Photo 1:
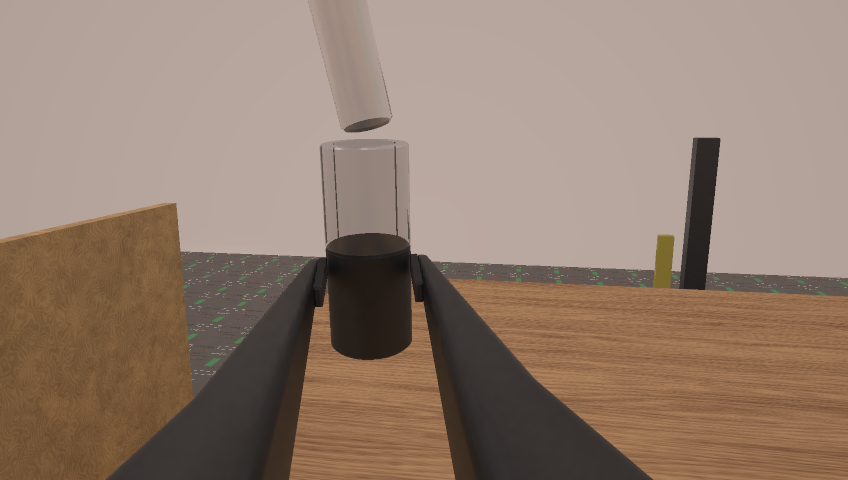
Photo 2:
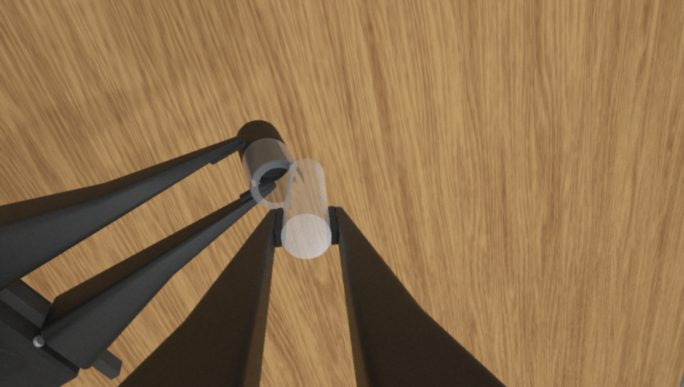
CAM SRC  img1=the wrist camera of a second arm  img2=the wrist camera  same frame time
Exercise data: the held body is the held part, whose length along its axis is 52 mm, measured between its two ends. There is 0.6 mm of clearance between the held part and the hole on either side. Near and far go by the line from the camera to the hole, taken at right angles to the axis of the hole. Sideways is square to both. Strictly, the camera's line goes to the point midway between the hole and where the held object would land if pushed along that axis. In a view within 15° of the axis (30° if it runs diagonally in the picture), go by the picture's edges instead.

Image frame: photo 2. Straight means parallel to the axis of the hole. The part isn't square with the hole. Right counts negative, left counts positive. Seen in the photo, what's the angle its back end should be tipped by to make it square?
-10°
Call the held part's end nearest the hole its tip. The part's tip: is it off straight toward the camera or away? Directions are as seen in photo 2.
Away, by 10°.
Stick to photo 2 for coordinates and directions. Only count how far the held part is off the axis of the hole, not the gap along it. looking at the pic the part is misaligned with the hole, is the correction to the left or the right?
to the left
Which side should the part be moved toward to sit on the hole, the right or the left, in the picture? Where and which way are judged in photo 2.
left
